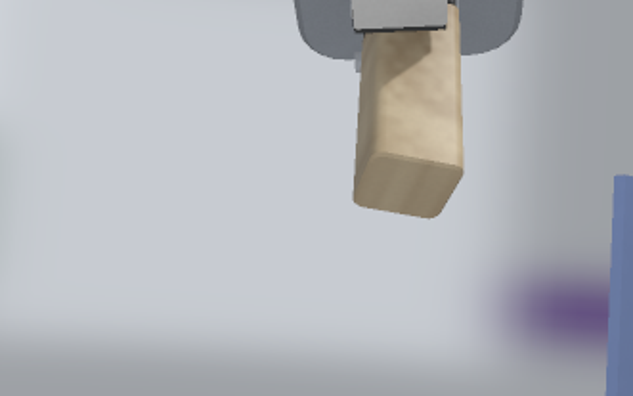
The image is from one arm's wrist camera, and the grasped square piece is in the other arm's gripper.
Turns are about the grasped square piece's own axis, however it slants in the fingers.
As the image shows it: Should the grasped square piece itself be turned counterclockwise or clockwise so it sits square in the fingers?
counterclockwise
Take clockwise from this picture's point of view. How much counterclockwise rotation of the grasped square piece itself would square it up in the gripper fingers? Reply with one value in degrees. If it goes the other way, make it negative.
17.8
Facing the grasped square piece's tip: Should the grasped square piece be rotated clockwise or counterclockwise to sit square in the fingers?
counterclockwise
